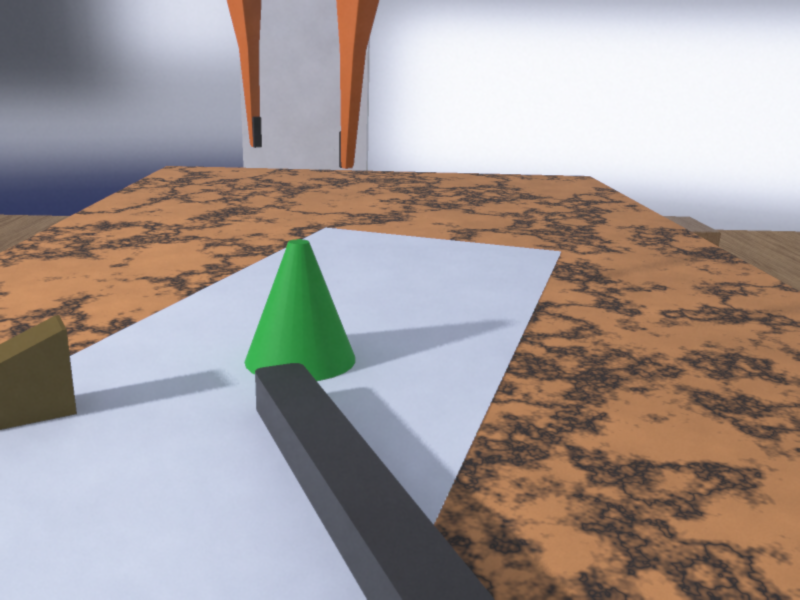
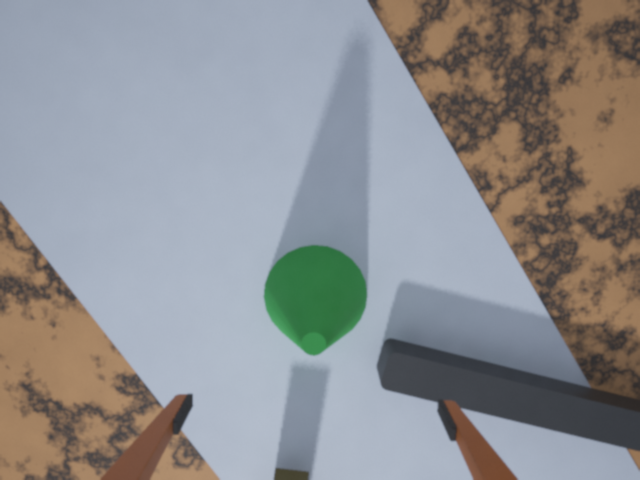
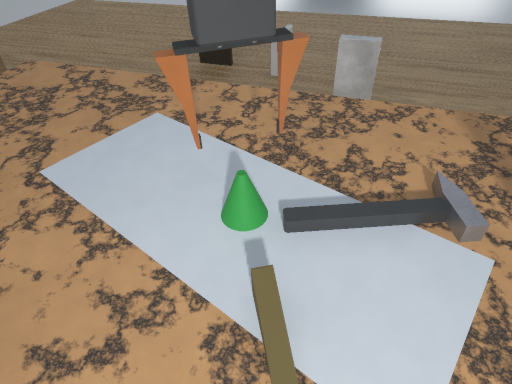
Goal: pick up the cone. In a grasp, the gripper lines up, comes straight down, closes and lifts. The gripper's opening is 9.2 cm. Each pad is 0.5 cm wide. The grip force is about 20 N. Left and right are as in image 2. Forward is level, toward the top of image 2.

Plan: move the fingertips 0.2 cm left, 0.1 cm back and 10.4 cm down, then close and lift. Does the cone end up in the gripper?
Yes

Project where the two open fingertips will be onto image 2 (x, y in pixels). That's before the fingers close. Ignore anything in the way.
(239, 307) and (390, 310)

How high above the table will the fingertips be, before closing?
1.9 cm
